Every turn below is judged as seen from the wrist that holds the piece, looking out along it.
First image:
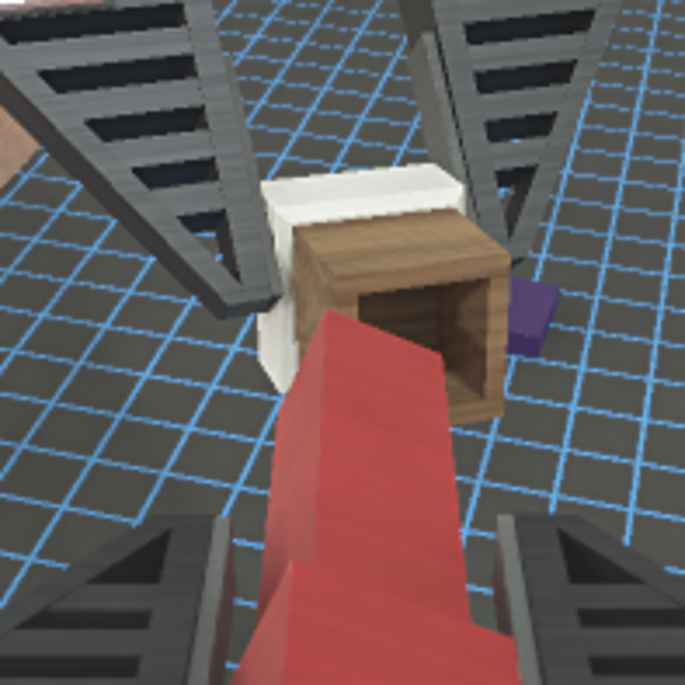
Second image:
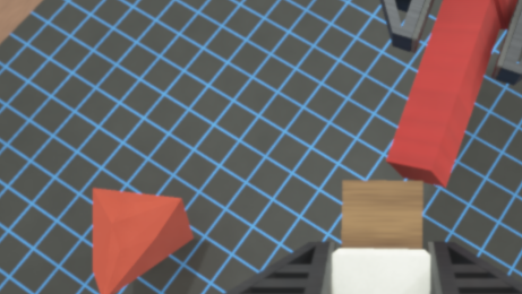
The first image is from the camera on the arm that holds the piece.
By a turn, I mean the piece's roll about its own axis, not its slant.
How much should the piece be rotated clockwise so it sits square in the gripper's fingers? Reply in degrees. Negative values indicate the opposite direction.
-24

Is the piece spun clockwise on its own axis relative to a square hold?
Yes
